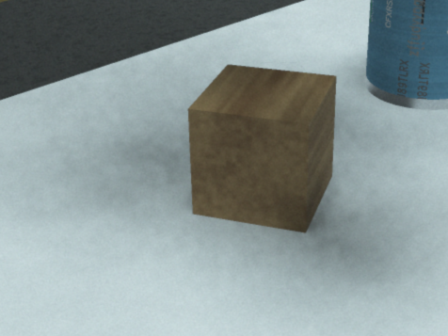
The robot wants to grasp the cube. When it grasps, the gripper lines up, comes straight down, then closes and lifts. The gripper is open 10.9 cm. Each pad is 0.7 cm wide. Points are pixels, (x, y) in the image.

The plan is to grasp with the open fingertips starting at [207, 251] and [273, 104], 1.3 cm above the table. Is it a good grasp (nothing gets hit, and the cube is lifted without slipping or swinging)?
Yes.
